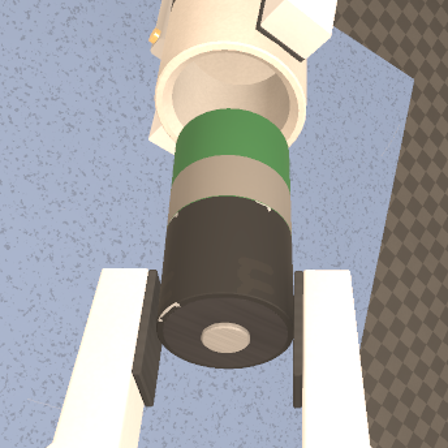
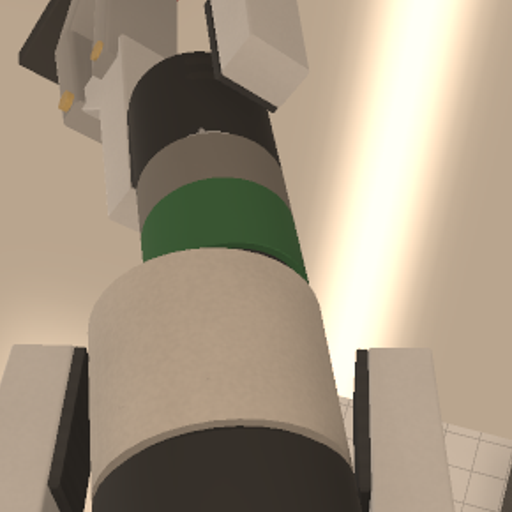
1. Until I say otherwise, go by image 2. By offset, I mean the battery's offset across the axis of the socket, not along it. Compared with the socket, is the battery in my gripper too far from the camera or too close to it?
It's too far from the camera.
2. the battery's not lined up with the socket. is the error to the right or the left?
to the right
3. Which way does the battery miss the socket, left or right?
right
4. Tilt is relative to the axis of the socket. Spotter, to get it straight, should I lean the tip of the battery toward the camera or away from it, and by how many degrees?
Away from the camera, 2°
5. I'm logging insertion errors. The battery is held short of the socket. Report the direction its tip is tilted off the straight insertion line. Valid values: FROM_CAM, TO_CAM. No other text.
TO_CAM
